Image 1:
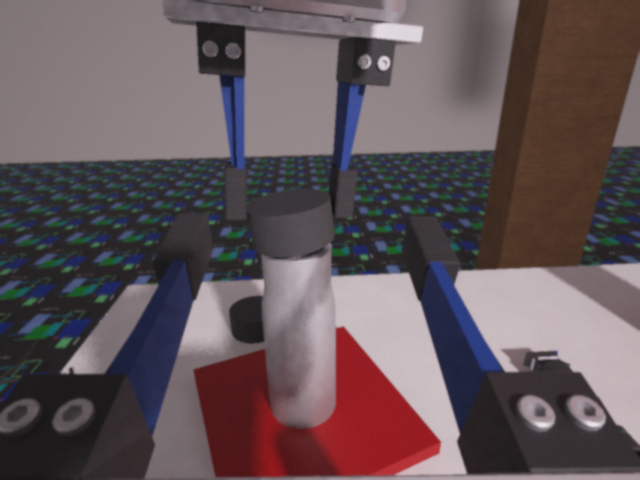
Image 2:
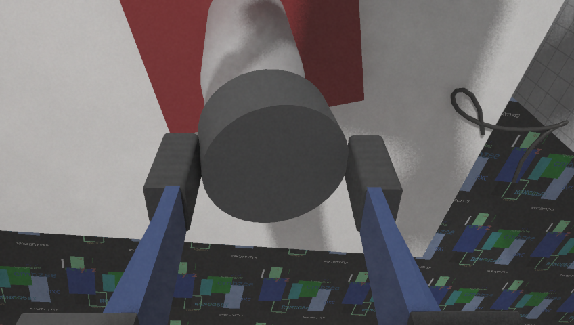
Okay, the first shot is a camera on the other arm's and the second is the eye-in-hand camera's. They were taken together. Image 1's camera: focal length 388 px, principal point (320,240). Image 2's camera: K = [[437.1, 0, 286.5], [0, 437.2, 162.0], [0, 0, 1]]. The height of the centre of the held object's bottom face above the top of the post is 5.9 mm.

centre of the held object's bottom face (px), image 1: (293,239)
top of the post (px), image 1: (296,245)
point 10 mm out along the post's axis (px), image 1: (295,227)
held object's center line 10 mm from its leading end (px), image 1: (290,220)
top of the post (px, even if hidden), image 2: (258,132)
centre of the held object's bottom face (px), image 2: (265,129)
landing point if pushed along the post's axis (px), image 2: (264,119)
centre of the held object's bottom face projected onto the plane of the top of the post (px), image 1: (294,250)
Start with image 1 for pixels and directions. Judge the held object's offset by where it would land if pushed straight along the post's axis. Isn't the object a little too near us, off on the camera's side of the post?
Yes
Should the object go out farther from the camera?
Yes
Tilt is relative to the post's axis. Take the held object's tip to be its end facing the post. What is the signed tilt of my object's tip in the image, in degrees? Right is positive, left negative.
6°
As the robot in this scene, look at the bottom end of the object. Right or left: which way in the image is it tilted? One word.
right
